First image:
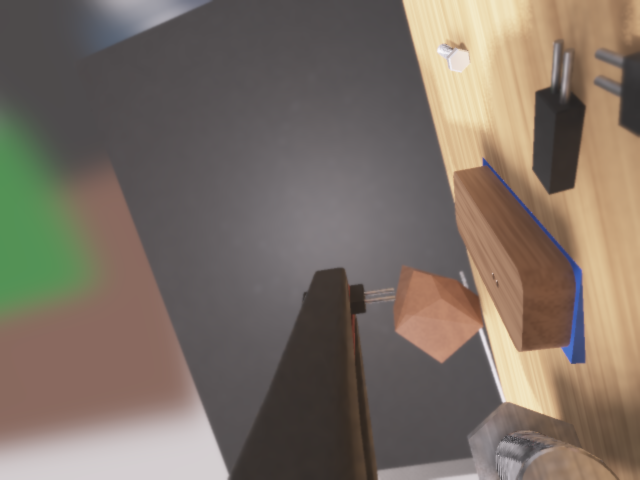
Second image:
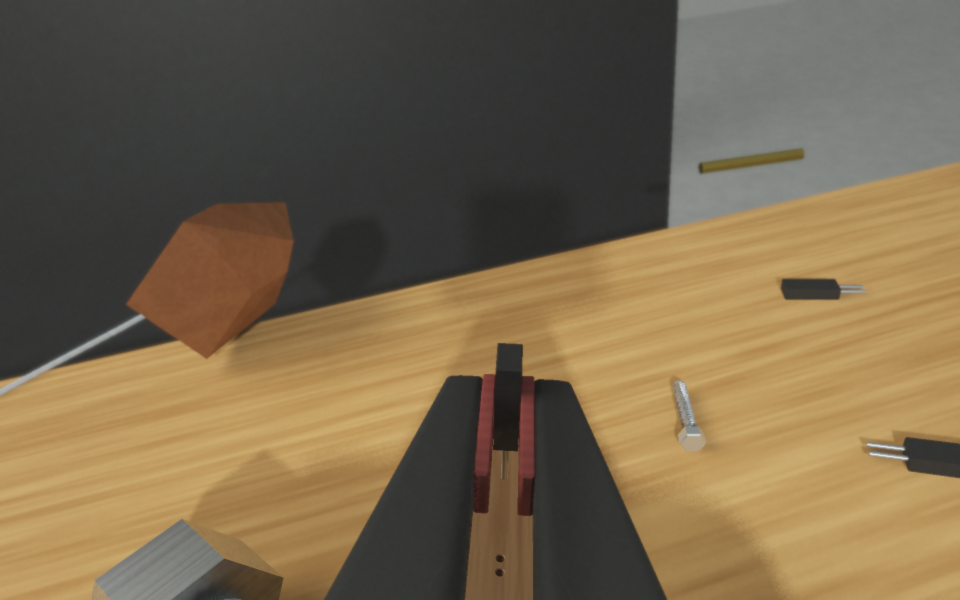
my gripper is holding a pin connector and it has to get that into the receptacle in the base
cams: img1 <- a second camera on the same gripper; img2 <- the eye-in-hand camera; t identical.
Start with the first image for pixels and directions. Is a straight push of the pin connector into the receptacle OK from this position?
Yes. It's lined up and straight, so guide it straight in.

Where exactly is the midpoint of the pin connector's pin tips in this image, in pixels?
(394, 293)

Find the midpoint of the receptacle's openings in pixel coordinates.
(495, 280)

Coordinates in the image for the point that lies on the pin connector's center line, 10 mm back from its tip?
(360, 298)

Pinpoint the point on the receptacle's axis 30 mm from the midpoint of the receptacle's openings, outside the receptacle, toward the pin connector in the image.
(386, 295)

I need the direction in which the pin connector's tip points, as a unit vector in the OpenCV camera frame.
[0.97, -0.16, -0.17]

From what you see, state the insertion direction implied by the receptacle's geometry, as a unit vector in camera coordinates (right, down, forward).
[0.97, -0.16, -0.17]

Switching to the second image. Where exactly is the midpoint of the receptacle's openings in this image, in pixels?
(500, 565)

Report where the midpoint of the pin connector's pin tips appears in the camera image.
(504, 470)

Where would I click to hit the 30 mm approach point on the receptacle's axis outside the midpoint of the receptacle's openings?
(504, 462)

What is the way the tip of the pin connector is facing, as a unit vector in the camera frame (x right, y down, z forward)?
[-0.01, 0.86, 0.51]

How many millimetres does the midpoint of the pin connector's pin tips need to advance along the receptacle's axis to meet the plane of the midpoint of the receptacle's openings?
27.8 mm

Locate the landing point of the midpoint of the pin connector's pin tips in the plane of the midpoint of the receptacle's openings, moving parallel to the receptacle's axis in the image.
(500, 564)

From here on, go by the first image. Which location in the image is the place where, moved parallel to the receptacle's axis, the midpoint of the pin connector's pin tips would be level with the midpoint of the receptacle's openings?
(495, 279)
